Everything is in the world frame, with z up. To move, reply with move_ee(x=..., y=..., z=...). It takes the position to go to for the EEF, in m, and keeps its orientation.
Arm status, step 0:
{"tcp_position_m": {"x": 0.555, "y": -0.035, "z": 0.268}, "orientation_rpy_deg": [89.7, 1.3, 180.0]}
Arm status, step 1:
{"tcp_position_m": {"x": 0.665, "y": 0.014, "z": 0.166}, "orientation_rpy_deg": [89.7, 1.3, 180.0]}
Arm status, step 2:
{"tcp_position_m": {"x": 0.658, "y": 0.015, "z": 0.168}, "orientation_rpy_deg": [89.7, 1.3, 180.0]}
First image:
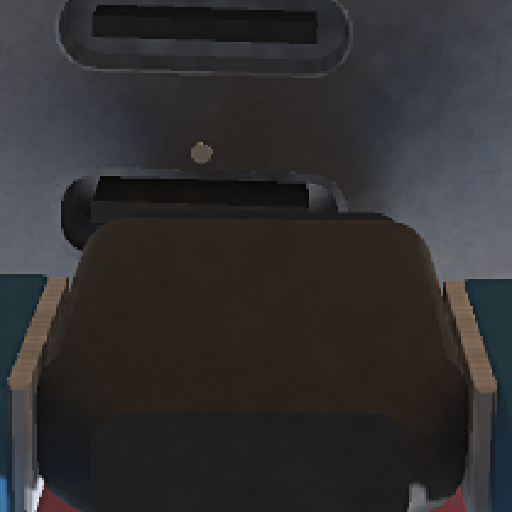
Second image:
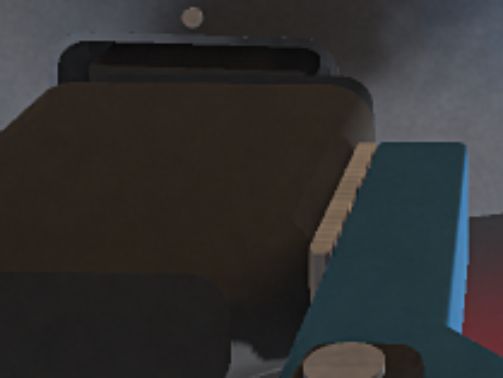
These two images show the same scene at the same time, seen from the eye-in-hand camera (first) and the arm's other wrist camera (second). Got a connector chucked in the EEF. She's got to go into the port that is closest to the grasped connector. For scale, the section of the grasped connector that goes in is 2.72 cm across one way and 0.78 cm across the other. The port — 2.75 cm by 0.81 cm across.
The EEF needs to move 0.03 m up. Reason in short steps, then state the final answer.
Now at {"x": 0.658, "y": 0.015, "z": 0.168}
Move by {"x": 0.000, "y": 0.000, "z": 0.030}
x: 0.658 + 0.000 = 0.658
y: 0.015 + 0.000 = 0.015
z: 0.168 + 0.030 = 0.198
Final answer: move_ee(x=0.658, y=0.015, z=0.198)
